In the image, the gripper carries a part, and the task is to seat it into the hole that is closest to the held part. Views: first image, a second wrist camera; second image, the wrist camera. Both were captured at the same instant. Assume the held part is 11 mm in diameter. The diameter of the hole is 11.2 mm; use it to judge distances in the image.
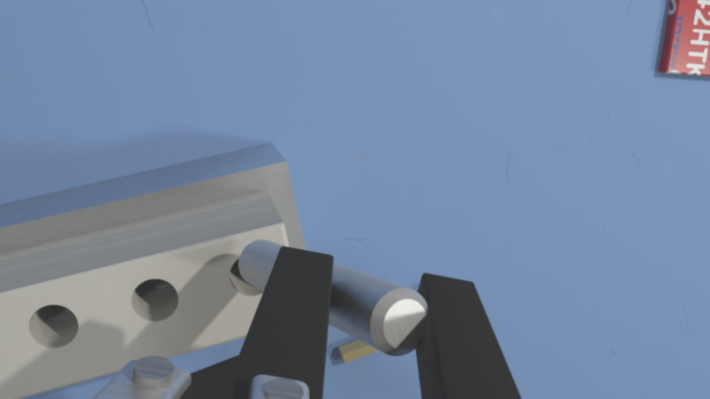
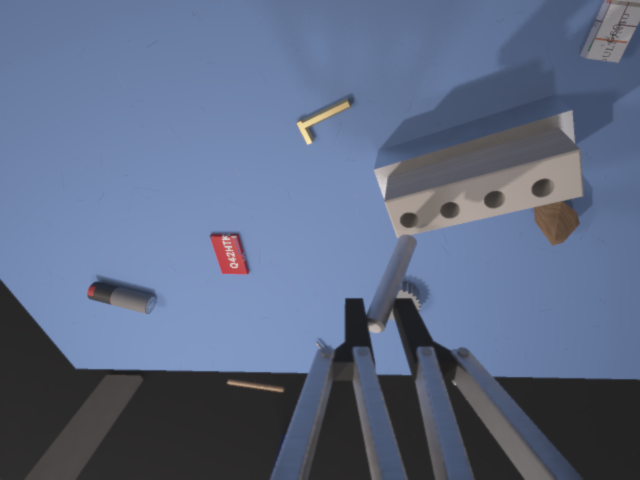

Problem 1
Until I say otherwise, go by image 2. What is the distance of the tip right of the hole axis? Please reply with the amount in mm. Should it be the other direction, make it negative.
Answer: 0
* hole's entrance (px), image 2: x=409, y=220
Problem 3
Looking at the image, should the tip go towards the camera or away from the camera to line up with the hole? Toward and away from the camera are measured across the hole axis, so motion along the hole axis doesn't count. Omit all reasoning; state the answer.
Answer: towards
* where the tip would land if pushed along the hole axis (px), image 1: x=254, y=248
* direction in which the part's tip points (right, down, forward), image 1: [-0.46, -0.07, 0.88]
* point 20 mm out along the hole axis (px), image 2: x=408, y=238
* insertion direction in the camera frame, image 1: [-0.22, -0.23, 0.95]
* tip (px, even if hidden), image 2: x=408, y=239
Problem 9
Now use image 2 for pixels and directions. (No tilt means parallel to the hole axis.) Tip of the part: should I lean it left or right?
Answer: Left.
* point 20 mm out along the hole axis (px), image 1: x=260, y=304
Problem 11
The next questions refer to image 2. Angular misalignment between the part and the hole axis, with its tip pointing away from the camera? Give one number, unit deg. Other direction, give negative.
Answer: -10
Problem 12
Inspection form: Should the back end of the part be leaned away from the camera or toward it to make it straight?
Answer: The back end should be leaned 10° toward the camera.
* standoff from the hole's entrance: 11 mm
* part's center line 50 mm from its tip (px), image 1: x=358, y=304
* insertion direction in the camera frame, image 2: [0.20, -0.56, 0.81]
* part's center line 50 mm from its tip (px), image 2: x=382, y=303
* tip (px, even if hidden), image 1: x=258, y=261
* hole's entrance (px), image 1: x=252, y=275
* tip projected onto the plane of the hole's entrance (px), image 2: x=408, y=230
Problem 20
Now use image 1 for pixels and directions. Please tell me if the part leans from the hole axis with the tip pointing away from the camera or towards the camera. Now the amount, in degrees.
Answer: away, 4 deg
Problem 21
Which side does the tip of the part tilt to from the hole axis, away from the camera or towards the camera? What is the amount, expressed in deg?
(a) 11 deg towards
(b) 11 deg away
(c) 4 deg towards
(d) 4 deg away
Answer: d
